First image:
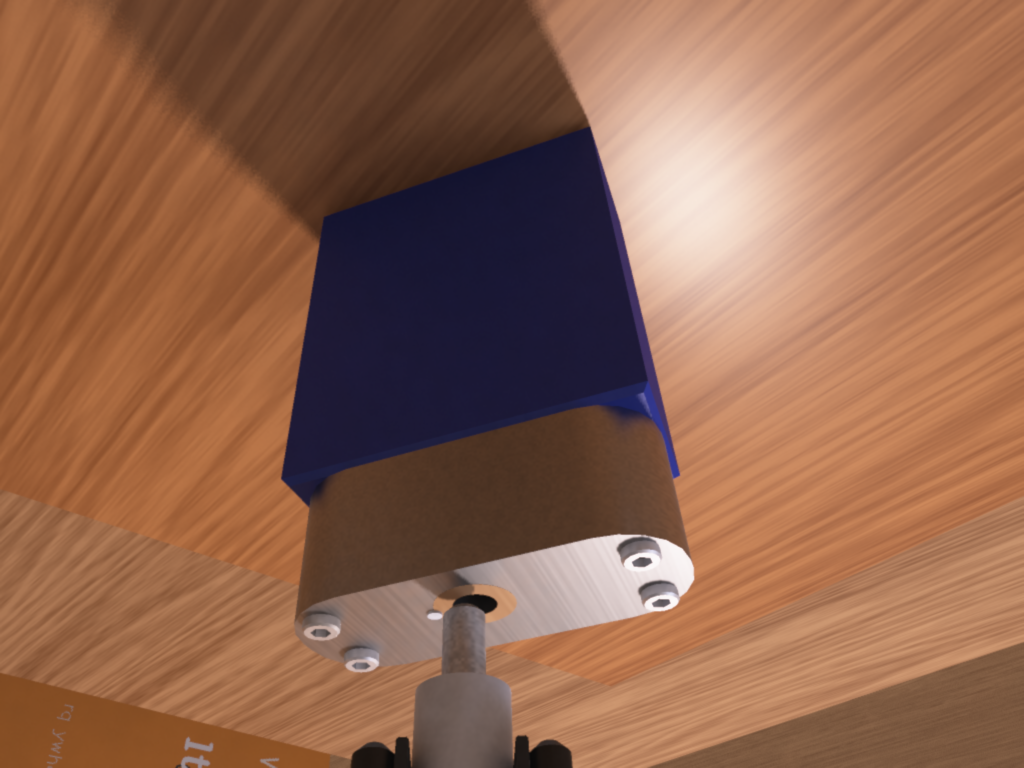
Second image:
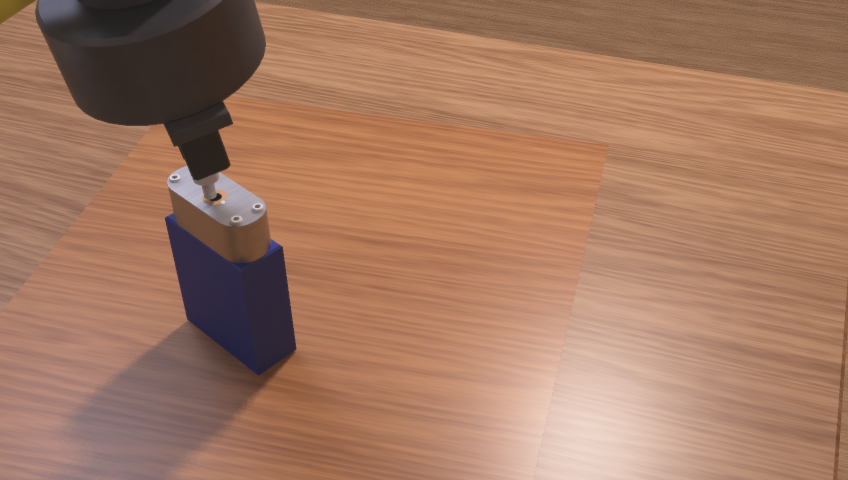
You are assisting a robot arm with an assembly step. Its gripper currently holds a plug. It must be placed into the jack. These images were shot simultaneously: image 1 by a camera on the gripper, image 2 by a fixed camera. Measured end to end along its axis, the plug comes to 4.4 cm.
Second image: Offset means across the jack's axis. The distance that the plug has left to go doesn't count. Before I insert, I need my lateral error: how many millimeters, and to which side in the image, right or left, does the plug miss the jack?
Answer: 1.8 mm, left
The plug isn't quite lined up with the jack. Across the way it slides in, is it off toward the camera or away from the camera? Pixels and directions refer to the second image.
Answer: toward
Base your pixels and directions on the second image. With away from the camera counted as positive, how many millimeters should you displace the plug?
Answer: 1.8 mm
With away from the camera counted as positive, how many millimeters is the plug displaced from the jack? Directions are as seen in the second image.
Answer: -1.8 mm
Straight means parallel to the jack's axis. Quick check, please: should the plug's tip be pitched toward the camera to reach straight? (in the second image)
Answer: Yes
